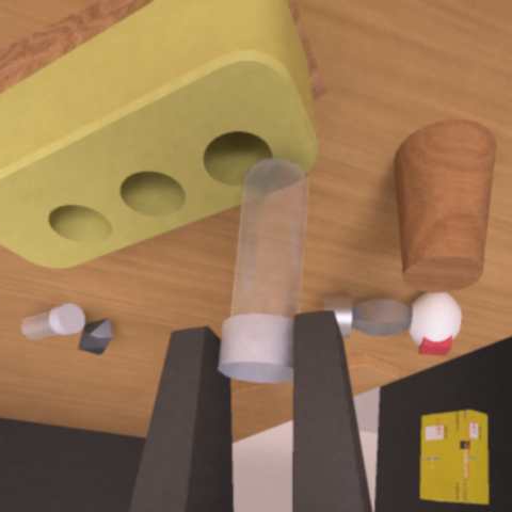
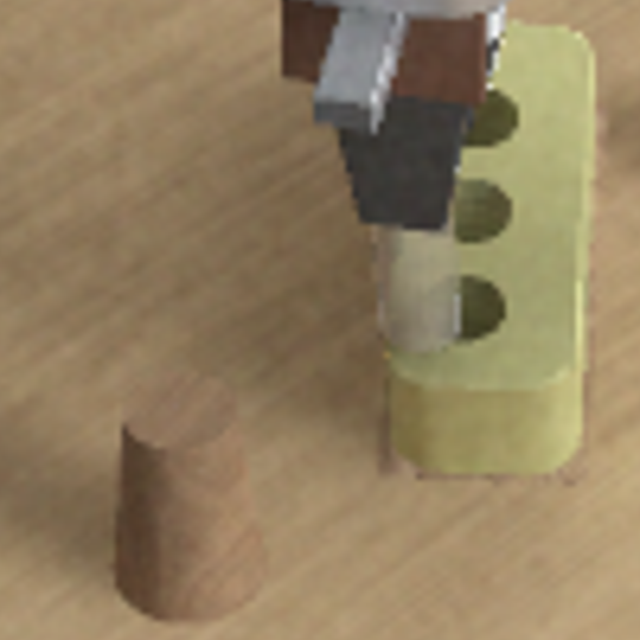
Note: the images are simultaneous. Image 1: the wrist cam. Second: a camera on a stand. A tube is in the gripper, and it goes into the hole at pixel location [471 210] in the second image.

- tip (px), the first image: [277, 177]
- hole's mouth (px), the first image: [153, 195]
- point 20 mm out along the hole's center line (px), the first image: [151, 278]
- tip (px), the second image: [420, 329]
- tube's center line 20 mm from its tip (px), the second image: [413, 232]
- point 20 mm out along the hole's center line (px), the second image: [468, 129]
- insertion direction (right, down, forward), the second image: [0.05, 0.72, 0.70]
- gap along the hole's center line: 1 mm
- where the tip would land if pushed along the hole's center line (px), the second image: [420, 334]
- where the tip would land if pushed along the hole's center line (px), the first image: [276, 172]
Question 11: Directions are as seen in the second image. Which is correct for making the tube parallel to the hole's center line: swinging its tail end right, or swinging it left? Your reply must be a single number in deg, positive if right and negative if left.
+1.2
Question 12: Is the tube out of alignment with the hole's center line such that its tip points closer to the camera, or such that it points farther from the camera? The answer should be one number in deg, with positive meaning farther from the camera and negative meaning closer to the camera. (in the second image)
-10.2
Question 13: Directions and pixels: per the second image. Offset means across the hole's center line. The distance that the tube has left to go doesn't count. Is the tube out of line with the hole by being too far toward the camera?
Yes
